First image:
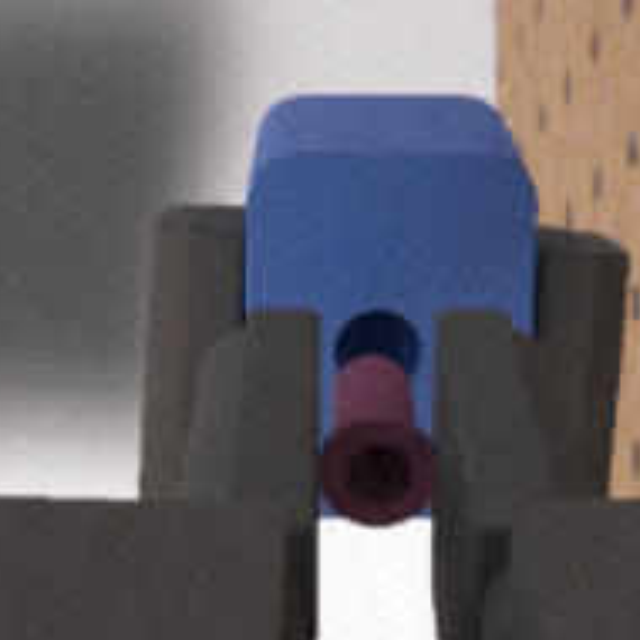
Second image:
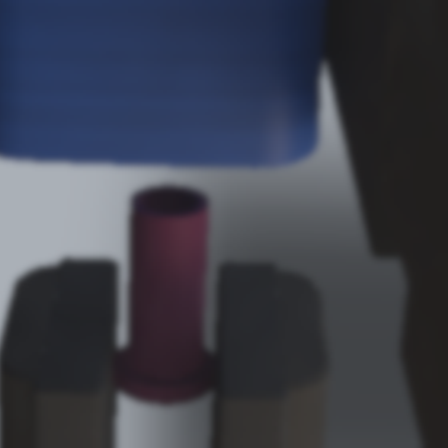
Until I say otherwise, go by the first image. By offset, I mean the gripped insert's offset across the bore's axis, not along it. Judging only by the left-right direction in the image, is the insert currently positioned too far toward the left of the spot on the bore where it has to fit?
Yes
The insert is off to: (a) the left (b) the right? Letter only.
a
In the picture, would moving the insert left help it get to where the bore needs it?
No
